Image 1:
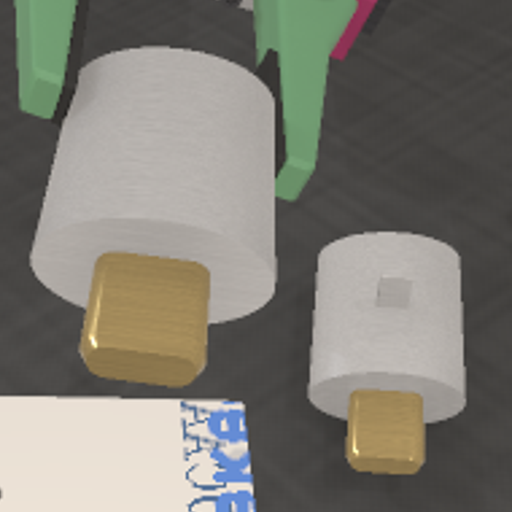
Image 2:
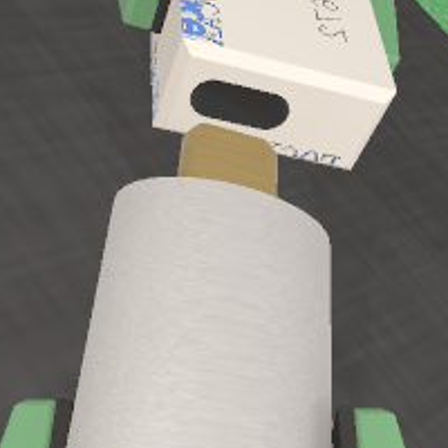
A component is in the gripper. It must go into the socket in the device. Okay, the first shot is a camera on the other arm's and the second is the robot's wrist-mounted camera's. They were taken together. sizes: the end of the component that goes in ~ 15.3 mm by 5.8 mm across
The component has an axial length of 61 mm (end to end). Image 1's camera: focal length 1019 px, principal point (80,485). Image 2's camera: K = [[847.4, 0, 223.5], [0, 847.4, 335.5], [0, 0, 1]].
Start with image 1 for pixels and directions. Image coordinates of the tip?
(141,367)
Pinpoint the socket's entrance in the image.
(121,438)
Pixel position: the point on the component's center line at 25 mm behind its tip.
(156,239)
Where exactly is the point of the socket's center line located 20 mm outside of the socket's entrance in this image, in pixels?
(118,313)
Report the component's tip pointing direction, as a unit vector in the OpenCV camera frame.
[-0.12, 0.76, -0.64]
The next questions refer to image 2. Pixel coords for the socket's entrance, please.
(240,105)
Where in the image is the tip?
(231,142)
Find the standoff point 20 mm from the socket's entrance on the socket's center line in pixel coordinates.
(250,189)
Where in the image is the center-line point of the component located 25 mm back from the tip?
(220,264)
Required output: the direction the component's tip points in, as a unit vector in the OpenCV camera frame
[0.06, -0.81, 0.58]
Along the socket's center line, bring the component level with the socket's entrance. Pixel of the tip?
(226,100)
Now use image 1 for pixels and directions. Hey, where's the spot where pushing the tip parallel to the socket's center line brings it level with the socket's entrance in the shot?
(143,436)
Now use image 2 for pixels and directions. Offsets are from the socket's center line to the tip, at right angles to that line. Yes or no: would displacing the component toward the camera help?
No
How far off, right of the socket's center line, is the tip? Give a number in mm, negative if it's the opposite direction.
-2.1
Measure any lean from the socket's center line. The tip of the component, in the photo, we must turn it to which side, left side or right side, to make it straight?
left
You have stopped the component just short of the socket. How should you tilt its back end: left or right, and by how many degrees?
Right, 7.4°
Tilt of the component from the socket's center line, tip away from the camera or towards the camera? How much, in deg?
0.4 degrees towards
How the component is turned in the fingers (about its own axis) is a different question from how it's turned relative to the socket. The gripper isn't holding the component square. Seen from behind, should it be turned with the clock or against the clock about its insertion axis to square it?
It should be turned against the clock.
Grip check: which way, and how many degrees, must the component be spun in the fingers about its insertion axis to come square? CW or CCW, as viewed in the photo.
CCW 14.7°
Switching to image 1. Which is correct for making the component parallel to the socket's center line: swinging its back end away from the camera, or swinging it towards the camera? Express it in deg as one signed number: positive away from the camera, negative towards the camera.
-4.0
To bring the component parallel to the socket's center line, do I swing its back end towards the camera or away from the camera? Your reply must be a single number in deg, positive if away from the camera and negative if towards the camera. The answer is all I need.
-4.0
